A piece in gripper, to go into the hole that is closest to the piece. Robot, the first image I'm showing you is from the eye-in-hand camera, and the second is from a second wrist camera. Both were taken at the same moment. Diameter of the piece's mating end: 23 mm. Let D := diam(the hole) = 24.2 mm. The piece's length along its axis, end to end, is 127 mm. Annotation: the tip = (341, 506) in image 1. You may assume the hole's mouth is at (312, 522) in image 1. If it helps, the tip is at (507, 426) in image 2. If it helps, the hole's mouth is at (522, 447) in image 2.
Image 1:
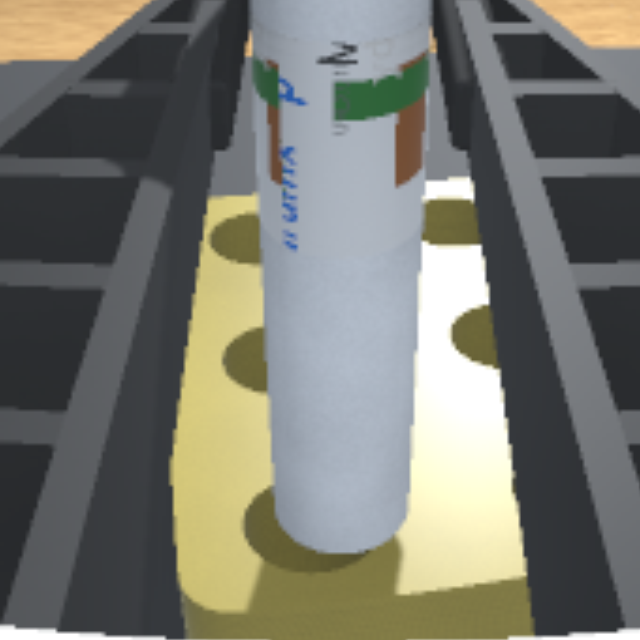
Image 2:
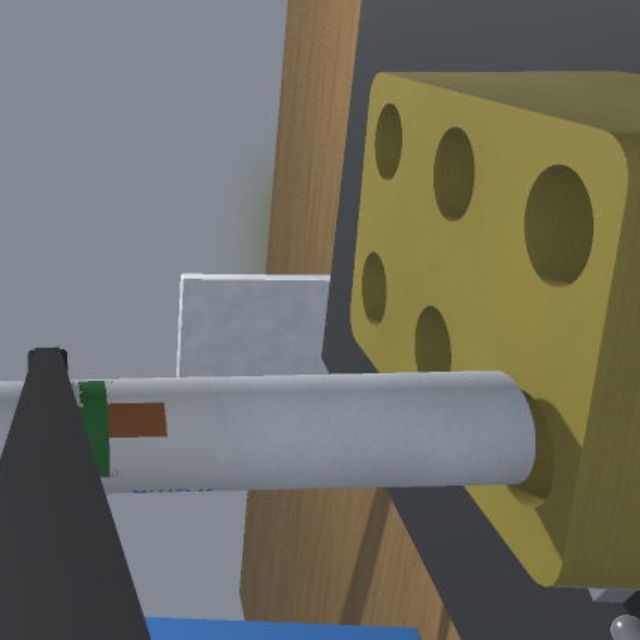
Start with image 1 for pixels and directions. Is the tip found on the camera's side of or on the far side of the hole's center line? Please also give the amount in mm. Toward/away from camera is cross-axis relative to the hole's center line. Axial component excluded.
0 mm
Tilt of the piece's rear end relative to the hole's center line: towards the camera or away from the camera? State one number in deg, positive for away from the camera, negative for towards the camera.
-3.9
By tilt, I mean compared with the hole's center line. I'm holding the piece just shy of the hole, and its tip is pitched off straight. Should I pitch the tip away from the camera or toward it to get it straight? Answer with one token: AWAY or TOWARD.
TOWARD
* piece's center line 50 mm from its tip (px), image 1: (341, 283)
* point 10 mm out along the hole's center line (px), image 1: (311, 482)
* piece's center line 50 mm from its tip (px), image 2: (268, 431)
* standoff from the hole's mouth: 4 mm
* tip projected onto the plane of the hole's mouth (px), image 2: (526, 426)
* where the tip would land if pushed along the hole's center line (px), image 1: (341, 522)
